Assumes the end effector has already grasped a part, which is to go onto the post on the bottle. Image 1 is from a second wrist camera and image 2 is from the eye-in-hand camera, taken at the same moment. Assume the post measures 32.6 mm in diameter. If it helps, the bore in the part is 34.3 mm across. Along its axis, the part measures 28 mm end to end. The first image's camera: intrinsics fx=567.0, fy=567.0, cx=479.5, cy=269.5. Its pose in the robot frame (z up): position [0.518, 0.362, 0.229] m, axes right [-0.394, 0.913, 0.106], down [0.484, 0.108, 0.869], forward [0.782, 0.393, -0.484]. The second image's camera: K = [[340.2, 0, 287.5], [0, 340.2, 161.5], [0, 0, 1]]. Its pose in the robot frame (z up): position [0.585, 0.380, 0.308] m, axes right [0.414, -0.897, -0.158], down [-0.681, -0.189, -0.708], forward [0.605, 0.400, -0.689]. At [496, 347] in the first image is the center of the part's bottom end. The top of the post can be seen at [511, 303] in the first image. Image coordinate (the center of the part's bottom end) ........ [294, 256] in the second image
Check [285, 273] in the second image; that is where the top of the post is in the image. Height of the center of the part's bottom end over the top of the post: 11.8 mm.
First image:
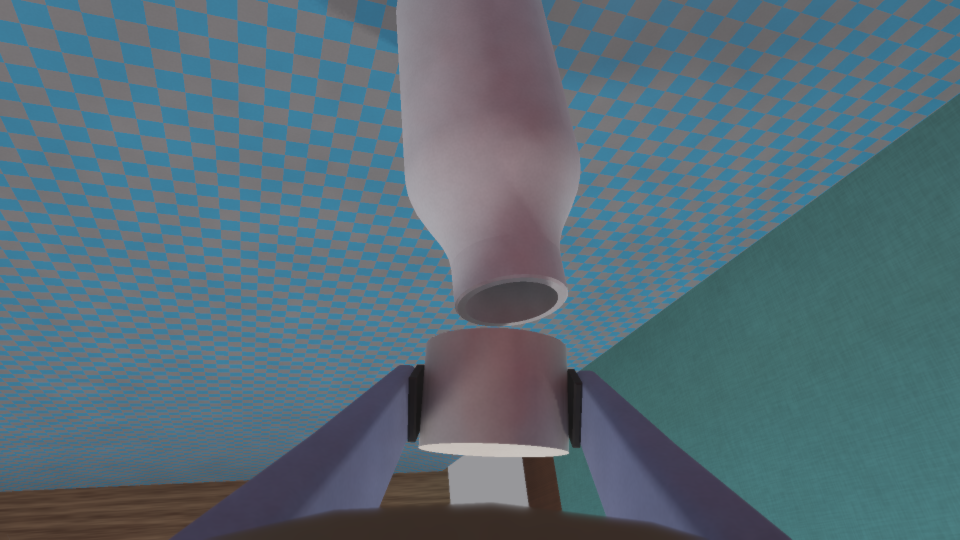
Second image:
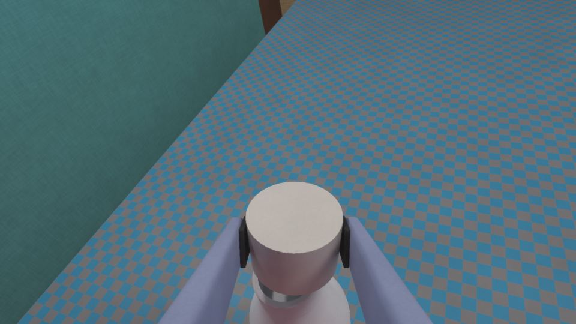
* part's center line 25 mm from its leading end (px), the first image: [493, 440]
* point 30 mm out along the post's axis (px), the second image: [273, 238]
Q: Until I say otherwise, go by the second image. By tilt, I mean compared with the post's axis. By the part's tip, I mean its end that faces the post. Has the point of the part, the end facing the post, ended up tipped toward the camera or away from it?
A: Toward the camera
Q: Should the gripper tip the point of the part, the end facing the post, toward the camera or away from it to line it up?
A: Away from it
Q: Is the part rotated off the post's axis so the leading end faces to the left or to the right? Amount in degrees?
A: left, 10°
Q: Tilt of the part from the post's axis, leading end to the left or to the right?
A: left
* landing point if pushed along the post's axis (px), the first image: [491, 308]
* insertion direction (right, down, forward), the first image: [-0.11, -0.87, 0.48]
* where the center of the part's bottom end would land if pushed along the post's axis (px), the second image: [298, 269]
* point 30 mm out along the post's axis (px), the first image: [527, 407]
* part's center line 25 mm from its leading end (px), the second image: [294, 217]
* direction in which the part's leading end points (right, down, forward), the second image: [0.01, 0.79, 0.61]
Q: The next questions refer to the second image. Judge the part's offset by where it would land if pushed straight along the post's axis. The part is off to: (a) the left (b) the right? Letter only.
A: b
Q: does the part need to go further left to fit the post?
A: yes
